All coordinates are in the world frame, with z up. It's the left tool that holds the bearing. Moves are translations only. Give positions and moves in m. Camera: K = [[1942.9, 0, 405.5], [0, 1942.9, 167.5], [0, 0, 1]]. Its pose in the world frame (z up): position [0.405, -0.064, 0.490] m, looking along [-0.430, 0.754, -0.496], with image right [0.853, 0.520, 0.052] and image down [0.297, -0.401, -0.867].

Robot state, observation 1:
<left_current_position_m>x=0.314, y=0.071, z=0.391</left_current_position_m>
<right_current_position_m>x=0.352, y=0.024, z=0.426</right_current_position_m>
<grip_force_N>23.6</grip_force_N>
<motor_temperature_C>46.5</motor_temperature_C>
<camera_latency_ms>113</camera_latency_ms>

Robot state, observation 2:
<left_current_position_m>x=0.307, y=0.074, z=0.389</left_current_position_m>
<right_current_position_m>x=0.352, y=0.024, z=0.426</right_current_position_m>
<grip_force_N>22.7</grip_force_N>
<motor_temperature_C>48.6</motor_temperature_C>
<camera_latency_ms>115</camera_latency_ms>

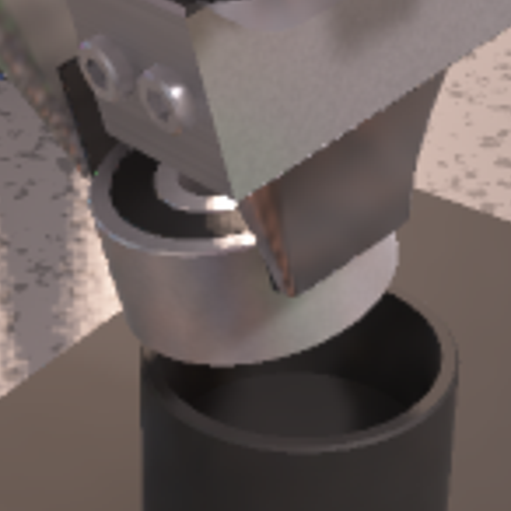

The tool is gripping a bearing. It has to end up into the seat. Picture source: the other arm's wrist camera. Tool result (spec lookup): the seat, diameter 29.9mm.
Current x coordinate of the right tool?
0.352 m
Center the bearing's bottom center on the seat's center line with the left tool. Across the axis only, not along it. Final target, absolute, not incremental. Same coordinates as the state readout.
x=0.312, y=0.075, z=0.389
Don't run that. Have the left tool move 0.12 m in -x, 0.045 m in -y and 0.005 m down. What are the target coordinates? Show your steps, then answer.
Now at x=0.307, y=0.074, z=0.389
Move by x=-0.120, y=-0.045, z=-0.005
x: 0.307 - 0.120 = 0.187
y: 0.074 - 0.045 = 0.029
z: 0.389 - 0.005 = 0.384
=> x=0.187, y=0.029, z=0.384
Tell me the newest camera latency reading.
115 ms
